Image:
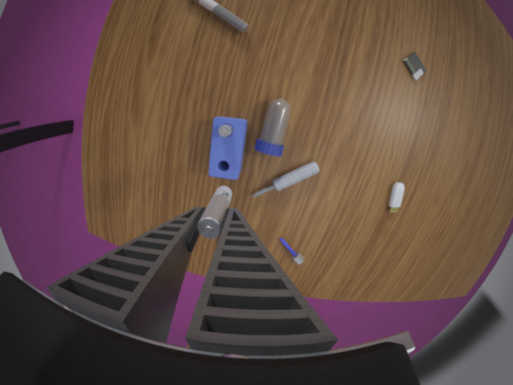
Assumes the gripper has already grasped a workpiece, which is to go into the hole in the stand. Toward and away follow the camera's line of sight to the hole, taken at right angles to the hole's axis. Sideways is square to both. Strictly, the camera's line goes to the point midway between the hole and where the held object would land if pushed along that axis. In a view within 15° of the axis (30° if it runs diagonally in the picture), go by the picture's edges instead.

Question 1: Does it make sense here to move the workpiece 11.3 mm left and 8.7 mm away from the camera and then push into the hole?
Yes. It's already straight, so go ahead.
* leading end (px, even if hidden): (224, 193)
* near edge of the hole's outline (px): (225, 162)
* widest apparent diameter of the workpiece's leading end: 16 px
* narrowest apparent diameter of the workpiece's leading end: 15 px
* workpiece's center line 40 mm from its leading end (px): (210, 224)
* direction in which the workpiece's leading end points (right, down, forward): [0.03, -0.34, 0.94]
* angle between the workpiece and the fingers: 4°
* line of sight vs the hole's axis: 17°

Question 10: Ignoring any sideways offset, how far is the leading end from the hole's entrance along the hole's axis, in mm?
Unclear at this size: about 68 to 89 mm. A closer look would help.
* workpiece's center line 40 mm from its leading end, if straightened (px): (209, 225)
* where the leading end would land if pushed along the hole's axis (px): (237, 165)
